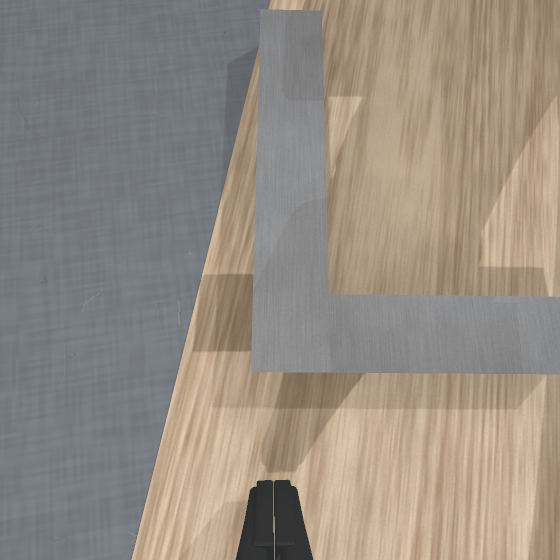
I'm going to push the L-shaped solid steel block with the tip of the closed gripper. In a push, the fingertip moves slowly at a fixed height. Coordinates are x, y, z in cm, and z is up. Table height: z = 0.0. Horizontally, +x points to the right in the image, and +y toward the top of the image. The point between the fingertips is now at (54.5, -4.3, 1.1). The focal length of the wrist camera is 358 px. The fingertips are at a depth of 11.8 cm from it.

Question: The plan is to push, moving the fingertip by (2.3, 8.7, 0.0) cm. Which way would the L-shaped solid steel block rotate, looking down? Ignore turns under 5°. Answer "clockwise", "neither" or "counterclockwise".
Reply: neither

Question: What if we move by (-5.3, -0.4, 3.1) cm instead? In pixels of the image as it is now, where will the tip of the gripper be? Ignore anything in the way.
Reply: (51, 557)

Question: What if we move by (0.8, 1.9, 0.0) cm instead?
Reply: (298, 432)
